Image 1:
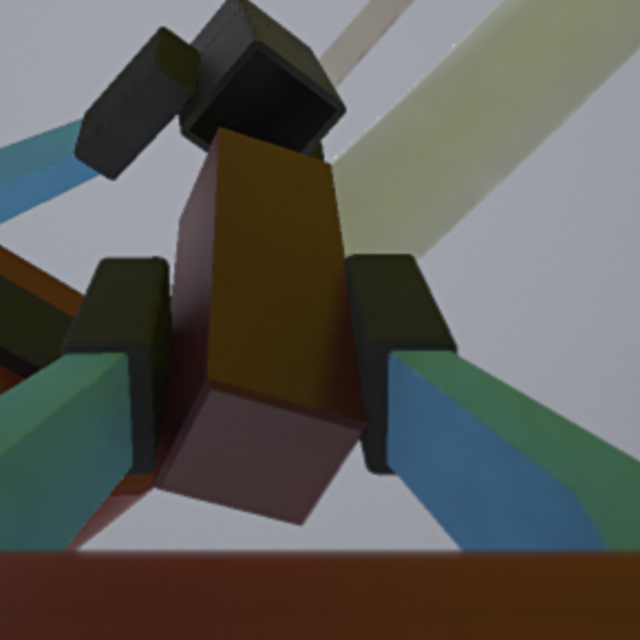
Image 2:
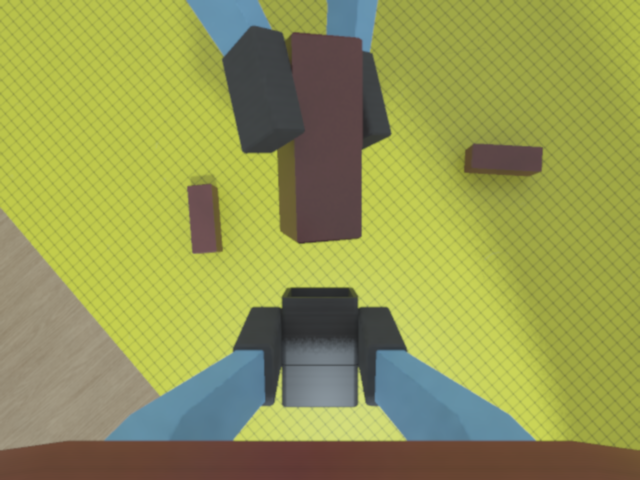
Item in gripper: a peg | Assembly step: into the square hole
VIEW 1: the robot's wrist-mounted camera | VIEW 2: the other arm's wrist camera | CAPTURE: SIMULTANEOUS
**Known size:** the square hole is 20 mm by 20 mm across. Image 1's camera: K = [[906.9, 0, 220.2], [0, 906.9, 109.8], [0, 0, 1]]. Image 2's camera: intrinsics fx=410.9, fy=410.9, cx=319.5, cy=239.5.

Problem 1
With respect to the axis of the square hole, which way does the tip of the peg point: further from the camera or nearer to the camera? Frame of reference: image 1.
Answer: nearer
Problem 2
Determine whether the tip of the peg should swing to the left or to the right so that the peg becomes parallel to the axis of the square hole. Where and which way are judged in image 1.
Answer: left
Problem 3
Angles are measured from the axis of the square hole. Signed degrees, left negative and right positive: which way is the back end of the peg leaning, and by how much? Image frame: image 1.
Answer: -8.9°
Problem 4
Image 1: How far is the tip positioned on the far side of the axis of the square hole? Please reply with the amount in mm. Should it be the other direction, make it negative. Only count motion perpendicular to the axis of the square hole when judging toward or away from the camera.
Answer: 3
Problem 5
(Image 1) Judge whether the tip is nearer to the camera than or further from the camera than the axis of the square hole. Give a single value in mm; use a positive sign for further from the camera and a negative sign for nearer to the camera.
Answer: 3
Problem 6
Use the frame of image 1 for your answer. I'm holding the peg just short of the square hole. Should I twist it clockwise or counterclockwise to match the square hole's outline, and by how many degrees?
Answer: Clockwise, 19.3 degrees.
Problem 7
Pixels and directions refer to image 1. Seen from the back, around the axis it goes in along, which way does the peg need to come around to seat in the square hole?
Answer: Clockwise
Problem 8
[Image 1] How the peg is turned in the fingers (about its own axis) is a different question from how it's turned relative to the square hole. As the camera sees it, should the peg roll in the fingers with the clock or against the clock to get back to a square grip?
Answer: against the clock
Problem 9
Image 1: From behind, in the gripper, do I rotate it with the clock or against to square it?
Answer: against
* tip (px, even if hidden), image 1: (253, 189)
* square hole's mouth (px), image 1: (263, 120)
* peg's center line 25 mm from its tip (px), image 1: (255, 288)
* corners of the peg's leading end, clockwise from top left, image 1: (221, 129), (324, 163), (283, 244), (185, 214)
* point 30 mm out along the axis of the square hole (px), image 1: (291, 196)
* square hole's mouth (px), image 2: (320, 291)
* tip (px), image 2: (318, 236)
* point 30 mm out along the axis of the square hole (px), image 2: (320, 199)
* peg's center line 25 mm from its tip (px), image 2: (317, 153)
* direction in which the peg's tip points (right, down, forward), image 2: [0.02, 0.98, 0.19]
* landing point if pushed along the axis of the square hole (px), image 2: (318, 294)
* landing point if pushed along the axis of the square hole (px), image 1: (240, 144)
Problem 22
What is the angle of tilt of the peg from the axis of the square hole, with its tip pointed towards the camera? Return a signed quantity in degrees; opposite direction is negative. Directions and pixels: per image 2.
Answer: -10.1
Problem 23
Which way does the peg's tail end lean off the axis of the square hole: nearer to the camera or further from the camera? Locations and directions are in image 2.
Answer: nearer
